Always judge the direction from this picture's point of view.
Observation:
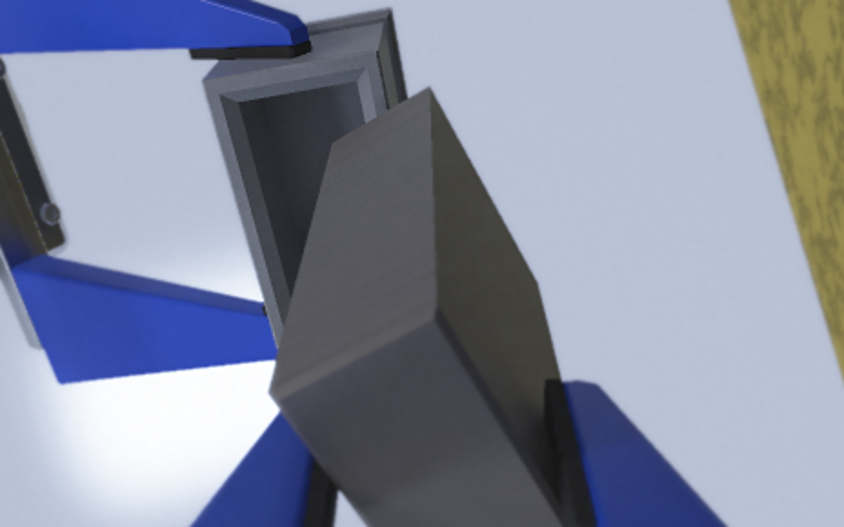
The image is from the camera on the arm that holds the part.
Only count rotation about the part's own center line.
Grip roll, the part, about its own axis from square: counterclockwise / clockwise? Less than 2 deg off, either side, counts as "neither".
Counterclockwise
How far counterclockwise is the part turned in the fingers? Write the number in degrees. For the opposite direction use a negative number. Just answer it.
27
